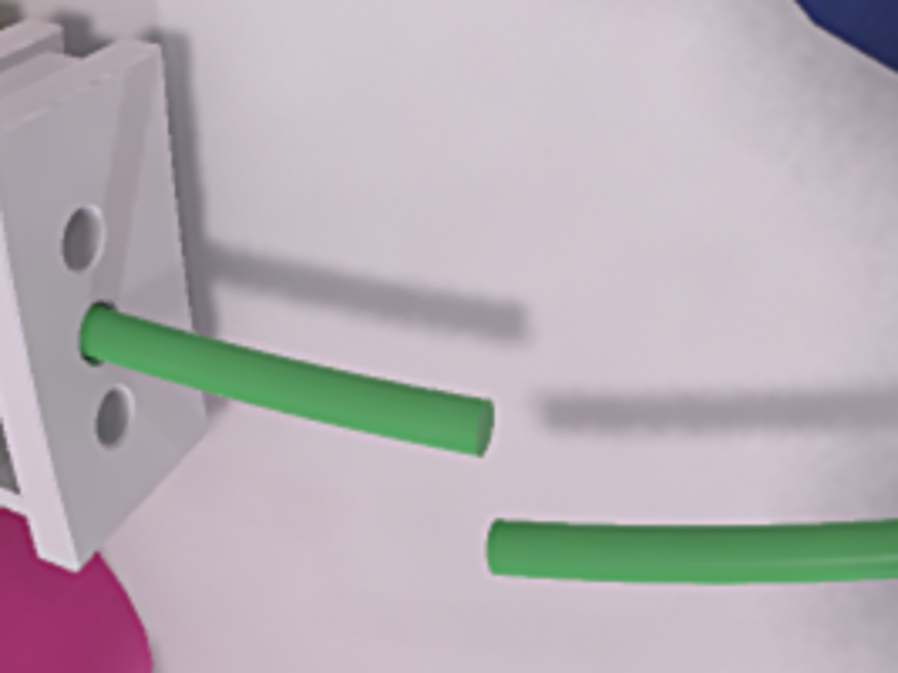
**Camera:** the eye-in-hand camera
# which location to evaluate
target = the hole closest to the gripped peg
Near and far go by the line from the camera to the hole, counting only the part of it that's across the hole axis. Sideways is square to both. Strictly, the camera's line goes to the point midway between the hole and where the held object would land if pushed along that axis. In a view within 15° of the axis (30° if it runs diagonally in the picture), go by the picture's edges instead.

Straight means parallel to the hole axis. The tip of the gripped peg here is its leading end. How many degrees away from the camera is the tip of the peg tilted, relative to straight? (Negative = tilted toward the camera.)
6°

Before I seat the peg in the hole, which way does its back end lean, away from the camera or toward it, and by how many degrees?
Toward the camera, by 6 degrees.

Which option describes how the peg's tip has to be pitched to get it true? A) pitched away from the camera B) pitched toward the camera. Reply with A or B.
B

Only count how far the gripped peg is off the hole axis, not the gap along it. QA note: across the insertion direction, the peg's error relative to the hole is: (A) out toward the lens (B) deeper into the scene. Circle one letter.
A

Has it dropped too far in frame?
Yes

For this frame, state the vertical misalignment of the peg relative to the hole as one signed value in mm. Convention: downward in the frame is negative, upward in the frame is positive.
-3.0 mm

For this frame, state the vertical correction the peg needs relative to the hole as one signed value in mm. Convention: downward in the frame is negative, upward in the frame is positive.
+3.0 mm

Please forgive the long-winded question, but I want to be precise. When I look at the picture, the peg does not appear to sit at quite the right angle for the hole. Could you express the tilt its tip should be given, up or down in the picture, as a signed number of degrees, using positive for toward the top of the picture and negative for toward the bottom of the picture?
+7°
